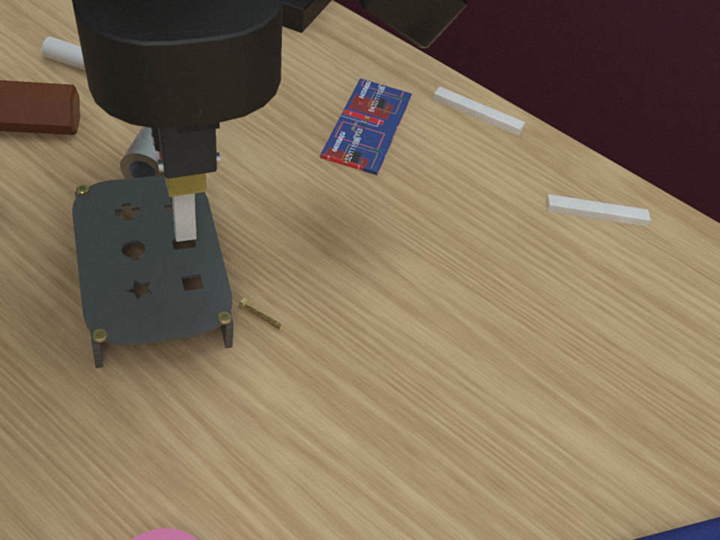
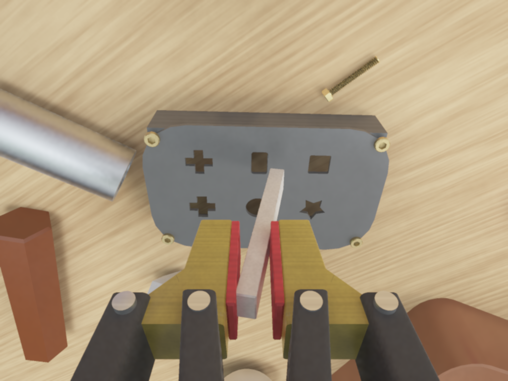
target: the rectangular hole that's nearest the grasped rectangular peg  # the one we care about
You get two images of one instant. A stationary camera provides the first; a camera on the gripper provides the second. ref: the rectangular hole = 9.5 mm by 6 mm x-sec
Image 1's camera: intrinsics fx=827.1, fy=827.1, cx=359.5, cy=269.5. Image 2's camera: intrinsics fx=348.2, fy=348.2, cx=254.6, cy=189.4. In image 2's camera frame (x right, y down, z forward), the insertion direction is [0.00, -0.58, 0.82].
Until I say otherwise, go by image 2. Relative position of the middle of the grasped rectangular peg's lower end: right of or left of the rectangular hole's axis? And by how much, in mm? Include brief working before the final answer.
Tip at (276, 178), rectangular hole at (259, 163)
Gap along the axis ≈ 10.0 mm
Pushed straight in, it lands at (275, 164)
Its miss has a component of 16.2 px right
Scale that way ≈ 2.65 px/mm
Offset = 16.2 / 2.65 = 6.1 mm
Final answer: 6.1 mm right

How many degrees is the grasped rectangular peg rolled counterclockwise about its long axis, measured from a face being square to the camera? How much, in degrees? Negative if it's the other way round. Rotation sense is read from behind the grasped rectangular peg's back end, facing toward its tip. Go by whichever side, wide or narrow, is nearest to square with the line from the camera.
9

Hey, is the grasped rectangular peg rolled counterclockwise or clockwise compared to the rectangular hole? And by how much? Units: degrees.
1° counterclockwise

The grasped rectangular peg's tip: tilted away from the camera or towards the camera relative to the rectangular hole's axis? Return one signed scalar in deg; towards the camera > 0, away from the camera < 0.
-1

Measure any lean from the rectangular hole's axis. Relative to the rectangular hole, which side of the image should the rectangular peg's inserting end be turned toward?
Left

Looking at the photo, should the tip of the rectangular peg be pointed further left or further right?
It should be pointed further left.

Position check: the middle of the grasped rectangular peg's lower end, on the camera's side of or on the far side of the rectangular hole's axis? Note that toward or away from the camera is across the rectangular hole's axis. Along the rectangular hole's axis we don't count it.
Far side
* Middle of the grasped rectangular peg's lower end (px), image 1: (185, 237)
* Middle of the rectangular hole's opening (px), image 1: (183, 243)
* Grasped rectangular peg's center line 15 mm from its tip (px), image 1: (184, 208)
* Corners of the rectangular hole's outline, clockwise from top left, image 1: (171, 239), (193, 237), (196, 246), (173, 249)
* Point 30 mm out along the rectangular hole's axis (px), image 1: (182, 192)
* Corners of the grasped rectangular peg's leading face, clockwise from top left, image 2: (270, 167), (284, 169), (283, 188), (269, 187)
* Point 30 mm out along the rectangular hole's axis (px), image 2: (260, 213)
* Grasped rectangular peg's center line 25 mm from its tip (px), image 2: (266, 223)
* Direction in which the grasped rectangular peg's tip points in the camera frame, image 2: [0.18, -0.56, 0.81]
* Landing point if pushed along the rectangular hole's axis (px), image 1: (185, 253)

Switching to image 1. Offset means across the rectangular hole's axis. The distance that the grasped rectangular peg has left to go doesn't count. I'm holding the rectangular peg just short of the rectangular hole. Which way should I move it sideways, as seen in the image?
Left.

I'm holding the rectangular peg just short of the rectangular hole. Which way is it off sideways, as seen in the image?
Right.
